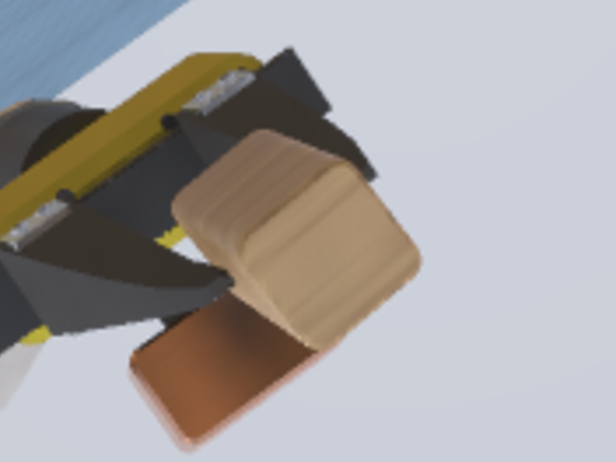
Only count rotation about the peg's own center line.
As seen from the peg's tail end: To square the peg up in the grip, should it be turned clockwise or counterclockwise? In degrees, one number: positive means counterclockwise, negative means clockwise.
+4
